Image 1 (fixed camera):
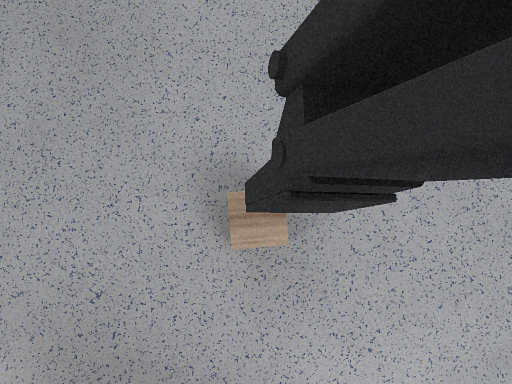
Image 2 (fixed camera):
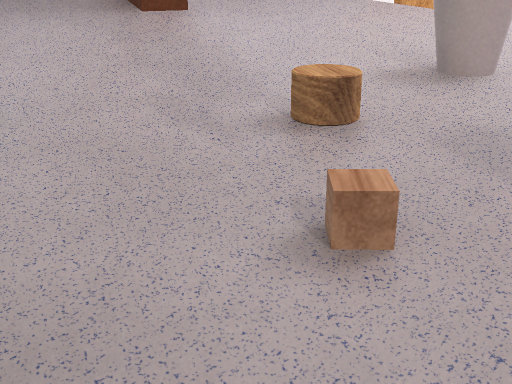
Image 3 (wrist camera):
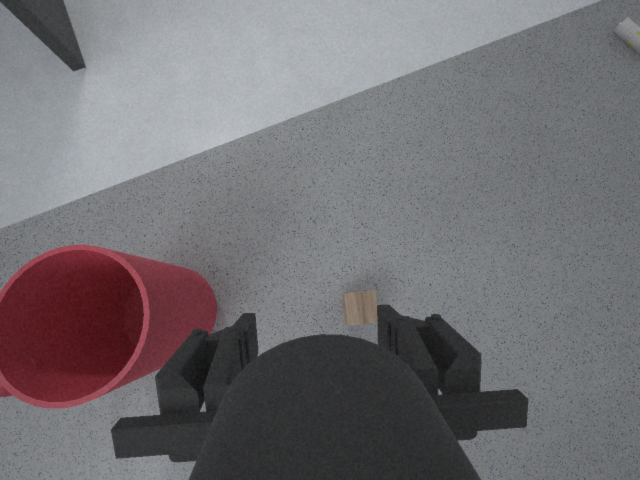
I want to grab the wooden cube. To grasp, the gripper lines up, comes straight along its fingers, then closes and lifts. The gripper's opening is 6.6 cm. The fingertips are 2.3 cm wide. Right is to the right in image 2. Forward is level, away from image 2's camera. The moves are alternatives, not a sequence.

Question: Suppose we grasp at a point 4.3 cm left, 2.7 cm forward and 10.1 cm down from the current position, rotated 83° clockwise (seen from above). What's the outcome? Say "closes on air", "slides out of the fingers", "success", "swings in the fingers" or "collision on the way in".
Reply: collision on the way in

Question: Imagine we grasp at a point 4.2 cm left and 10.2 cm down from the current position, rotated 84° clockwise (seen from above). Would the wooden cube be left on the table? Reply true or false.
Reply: false

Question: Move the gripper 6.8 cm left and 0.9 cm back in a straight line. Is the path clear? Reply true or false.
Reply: true

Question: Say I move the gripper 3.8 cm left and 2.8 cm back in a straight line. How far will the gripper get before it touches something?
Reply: All the way

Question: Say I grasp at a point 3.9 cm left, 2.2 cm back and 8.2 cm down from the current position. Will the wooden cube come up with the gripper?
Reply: Yes

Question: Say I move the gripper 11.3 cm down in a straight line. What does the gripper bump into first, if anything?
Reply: The wooden cube

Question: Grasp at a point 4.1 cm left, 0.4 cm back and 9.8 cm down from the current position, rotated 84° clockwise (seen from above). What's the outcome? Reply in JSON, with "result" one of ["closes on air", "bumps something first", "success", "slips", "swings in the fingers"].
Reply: {"result": "success"}

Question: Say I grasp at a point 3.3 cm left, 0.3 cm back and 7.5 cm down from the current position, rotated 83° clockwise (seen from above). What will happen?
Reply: The fingers miss it, and close on air.

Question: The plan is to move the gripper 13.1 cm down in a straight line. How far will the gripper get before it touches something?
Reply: About 8.0 cm

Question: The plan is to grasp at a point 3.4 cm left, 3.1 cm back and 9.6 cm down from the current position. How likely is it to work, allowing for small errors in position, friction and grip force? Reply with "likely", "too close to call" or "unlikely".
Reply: too close to call
